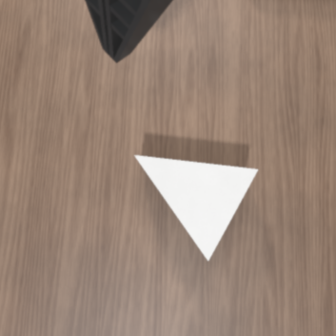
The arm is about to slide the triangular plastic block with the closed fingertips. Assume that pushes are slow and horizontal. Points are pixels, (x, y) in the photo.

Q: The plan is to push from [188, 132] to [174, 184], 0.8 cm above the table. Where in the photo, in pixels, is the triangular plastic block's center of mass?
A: [197, 194]

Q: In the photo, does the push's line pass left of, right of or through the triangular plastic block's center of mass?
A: Left of it

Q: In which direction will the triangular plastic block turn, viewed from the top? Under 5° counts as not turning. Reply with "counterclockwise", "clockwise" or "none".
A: counterclockwise
